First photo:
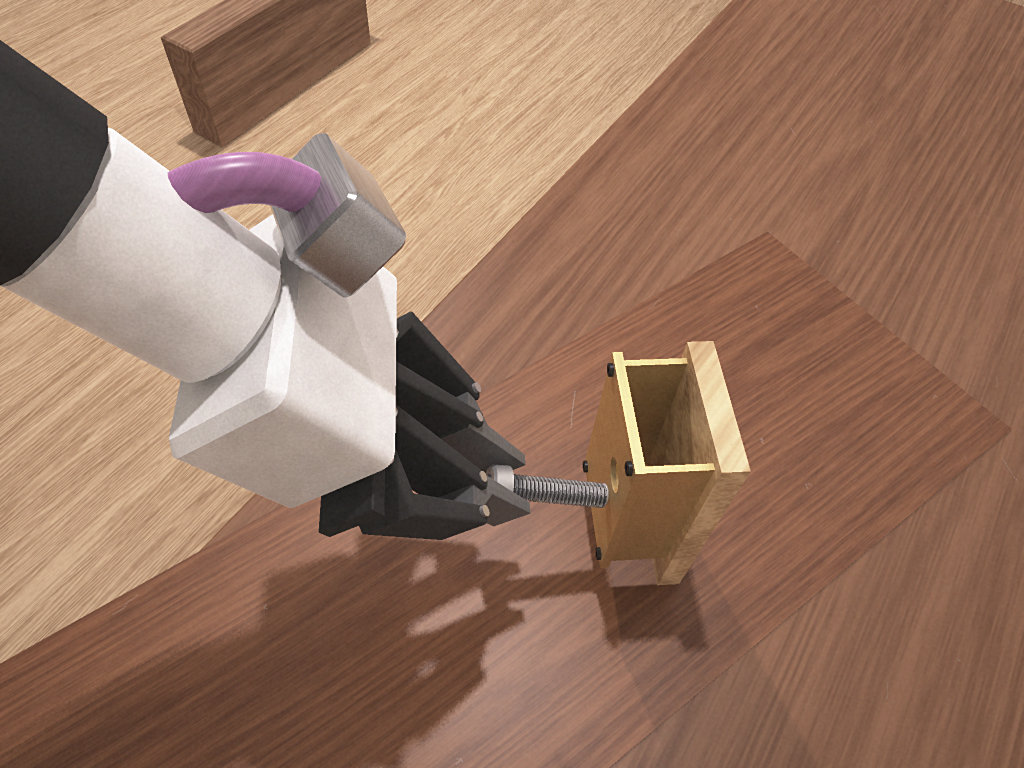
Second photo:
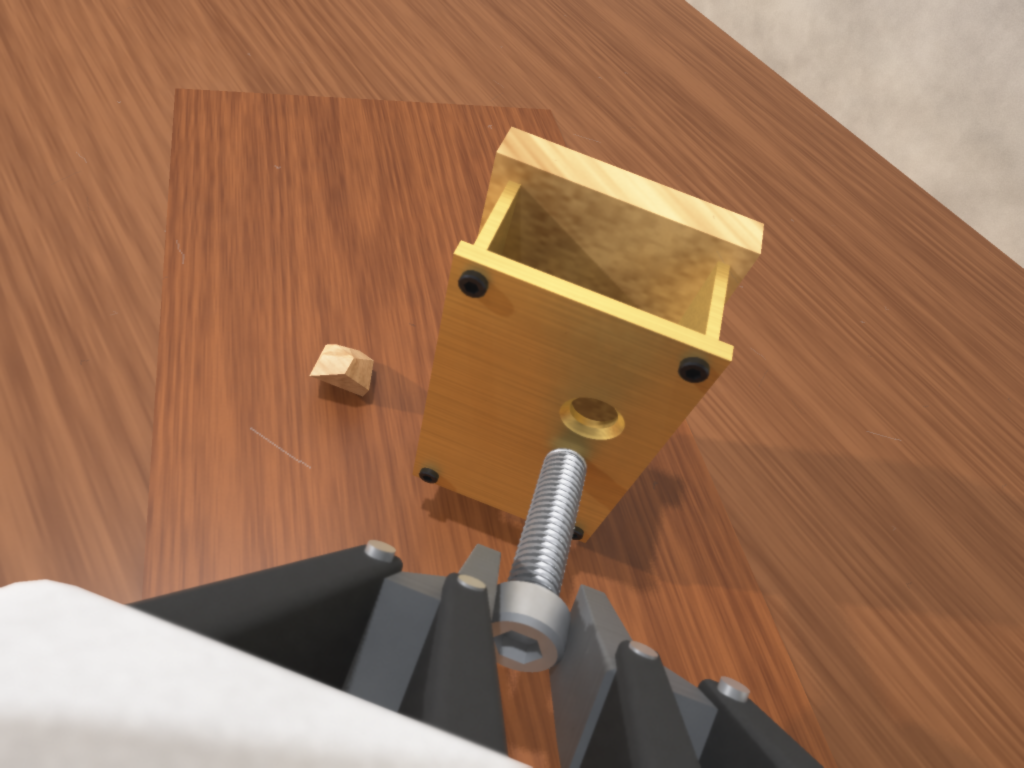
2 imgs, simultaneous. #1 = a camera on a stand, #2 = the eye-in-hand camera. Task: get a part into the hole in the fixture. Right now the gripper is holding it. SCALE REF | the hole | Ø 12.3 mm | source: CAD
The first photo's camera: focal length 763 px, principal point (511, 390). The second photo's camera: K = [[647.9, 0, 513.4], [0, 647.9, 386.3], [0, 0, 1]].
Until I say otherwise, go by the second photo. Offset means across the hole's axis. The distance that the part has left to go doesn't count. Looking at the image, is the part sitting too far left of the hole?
Yes
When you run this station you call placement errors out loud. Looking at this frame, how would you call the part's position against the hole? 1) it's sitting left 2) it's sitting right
1
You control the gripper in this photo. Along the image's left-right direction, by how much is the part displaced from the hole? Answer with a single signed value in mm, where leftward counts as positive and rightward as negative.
+3.0 mm
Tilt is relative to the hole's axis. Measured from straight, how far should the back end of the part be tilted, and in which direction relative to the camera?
16°, away from the camera
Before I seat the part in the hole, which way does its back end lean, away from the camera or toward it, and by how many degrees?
Toward the camera, by 16 degrees.
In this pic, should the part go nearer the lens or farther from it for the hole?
Nearer
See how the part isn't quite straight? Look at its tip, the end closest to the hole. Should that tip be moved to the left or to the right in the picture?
Right
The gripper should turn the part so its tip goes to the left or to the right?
So the tip goes to the right.
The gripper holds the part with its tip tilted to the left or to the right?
The tip is tilted to the left.
